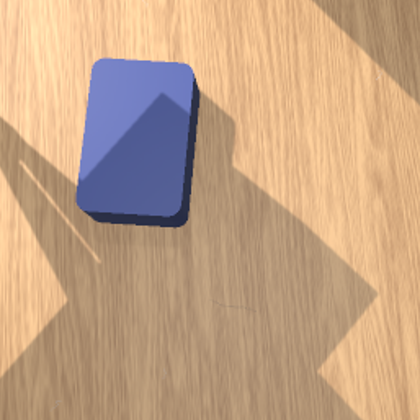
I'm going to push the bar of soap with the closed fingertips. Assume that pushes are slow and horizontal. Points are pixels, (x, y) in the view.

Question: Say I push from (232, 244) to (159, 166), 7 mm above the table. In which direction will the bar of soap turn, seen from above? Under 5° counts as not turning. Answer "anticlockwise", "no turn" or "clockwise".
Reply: clockwise
